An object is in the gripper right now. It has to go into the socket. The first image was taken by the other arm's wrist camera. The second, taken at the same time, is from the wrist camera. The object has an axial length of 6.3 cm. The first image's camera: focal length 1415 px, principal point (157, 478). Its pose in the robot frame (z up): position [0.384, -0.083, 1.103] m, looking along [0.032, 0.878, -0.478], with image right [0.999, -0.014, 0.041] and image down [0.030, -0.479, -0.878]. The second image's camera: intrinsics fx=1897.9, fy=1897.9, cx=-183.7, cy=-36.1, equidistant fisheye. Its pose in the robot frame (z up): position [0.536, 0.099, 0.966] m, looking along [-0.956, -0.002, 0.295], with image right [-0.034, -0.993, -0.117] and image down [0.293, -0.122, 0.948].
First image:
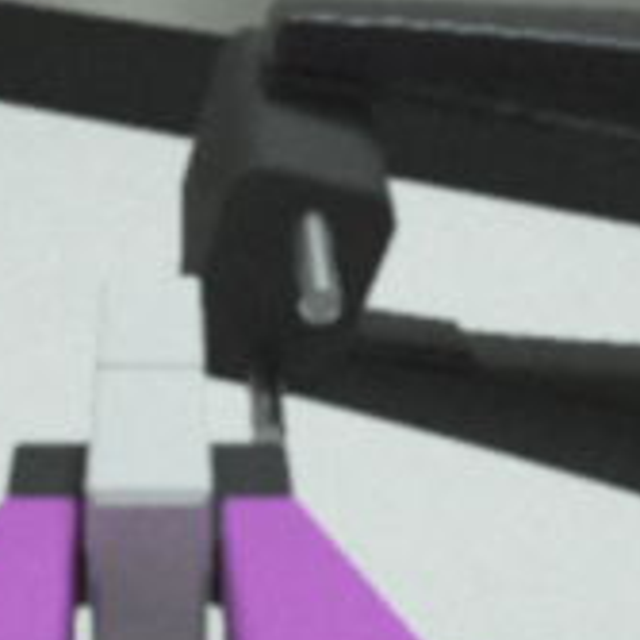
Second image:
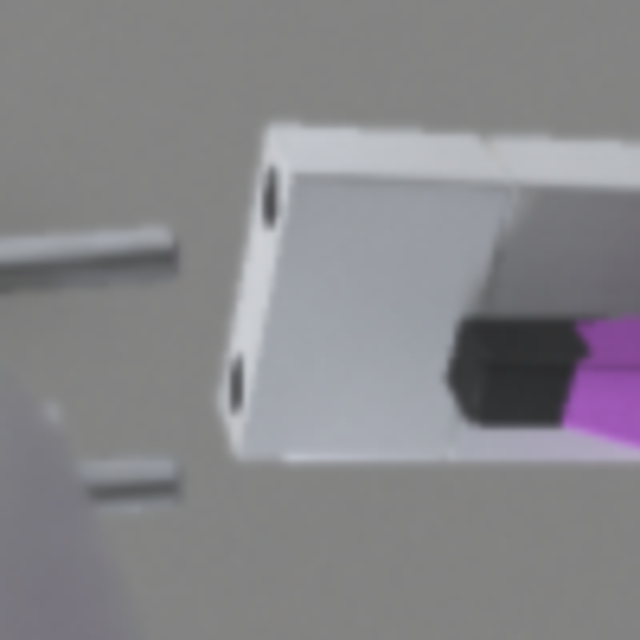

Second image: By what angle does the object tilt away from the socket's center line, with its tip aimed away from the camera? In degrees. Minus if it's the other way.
-3
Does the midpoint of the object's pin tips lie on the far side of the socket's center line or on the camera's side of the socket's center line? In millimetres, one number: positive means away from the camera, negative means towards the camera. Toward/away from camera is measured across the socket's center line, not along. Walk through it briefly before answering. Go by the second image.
The second image: tip at (178, 369), socket at (254, 294)
The first image: tip at (294, 376), socket at (150, 401)
Let g be the gap along the axis, d the offset away from the second image's camera, and s the offset downward in the second image
s ≈ 6.6 mm
In the second image it looks 5.7 mm out along the axis: 0.97 g + 0.24 d = 5.7
In the first image it looks 16.5 mm across the axis (right is positive): -0.87 d + 0.49 s = 16.5
Solving: g = 9.6 mm, d = -15.2 mm
Answer: -15.2
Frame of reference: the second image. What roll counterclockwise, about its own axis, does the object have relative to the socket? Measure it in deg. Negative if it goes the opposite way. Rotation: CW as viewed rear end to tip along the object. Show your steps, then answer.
Across its tip, its midline runs from (175, 228) to (179, 504)
Matched to the socket, that would run from (181, 241) to (174, 487)
So it's rolled about 15° counterclockwise
Answer: +15
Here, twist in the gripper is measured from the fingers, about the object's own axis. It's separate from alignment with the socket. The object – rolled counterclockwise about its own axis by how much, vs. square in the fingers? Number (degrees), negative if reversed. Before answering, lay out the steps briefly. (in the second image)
Across its tip, its midline runs from (175, 228) to (179, 504)
Square in the fingers, that would run from (177, 231) to (177, 499)
So it's rolled about 5° counterclockwise
Answer: +5
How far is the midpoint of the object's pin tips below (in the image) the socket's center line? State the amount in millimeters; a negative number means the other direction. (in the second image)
+6.6
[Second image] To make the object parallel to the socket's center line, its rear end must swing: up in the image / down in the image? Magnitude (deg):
up, 7°
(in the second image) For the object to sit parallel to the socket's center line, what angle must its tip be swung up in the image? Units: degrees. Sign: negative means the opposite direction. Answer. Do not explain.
-7
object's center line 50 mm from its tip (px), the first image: (272, 174)
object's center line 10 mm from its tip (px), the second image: (53, 378)
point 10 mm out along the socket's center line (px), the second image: (143, 289)
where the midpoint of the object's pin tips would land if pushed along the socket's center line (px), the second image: (294, 373)
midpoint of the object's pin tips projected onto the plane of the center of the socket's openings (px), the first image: (301, 417)
